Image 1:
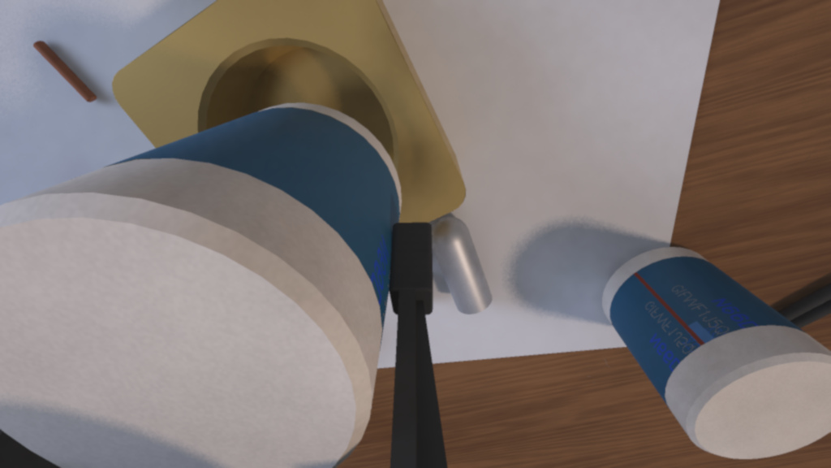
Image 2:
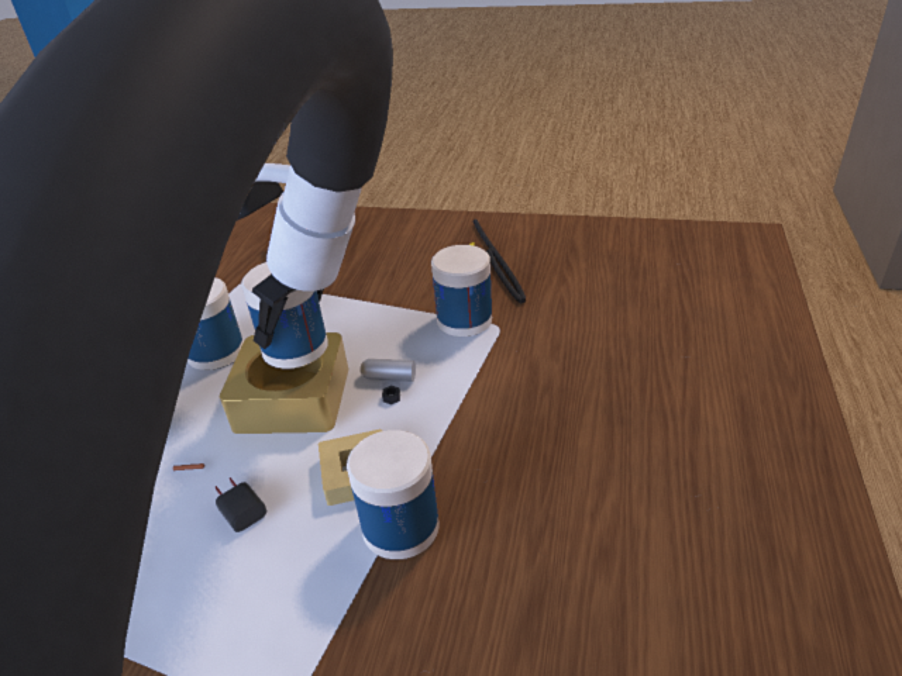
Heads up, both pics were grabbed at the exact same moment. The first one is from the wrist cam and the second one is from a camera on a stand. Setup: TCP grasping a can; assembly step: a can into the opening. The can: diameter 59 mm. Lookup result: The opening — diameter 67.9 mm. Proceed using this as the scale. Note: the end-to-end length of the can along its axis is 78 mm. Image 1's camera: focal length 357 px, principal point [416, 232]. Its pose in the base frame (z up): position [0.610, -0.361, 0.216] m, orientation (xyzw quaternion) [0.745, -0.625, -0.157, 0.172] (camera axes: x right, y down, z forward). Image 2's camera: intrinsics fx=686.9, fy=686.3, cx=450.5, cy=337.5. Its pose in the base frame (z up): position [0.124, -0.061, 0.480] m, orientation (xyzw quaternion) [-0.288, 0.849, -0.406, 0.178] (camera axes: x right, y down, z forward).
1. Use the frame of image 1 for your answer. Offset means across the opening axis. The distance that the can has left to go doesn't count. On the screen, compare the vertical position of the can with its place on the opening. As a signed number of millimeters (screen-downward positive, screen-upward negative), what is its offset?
+10.6 mm
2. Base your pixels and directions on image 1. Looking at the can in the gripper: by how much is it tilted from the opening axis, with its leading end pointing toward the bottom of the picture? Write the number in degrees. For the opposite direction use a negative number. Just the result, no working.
0
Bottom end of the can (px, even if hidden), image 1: [313, 195]
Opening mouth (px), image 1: [299, 151]
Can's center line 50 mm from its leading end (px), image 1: [247, 281]
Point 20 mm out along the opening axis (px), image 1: [279, 167]
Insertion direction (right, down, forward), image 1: [0.02, -0.45, 0.89]
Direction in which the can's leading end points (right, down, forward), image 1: [0.02, -0.45, 0.89]
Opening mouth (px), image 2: [284, 364]
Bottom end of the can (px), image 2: [295, 348]
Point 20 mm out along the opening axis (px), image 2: [279, 347]
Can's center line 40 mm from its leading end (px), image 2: [286, 312]
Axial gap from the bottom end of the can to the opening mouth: 0.0164 m
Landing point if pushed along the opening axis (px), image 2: [299, 362]
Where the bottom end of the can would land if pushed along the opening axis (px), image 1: [325, 179]
